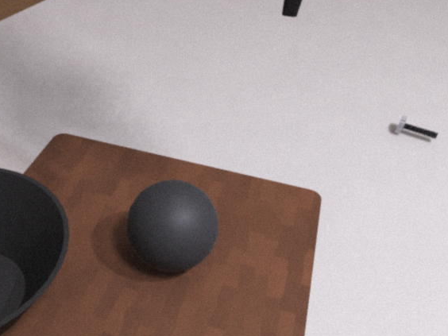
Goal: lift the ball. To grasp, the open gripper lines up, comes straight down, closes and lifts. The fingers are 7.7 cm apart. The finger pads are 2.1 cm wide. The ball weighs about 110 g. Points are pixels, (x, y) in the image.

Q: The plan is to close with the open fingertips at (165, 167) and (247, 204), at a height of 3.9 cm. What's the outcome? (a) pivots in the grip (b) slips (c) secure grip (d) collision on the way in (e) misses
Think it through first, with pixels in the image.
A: Way in: clear.
Between the pads: nothing. They close 0.5 cm to the side of it.
Answer: e
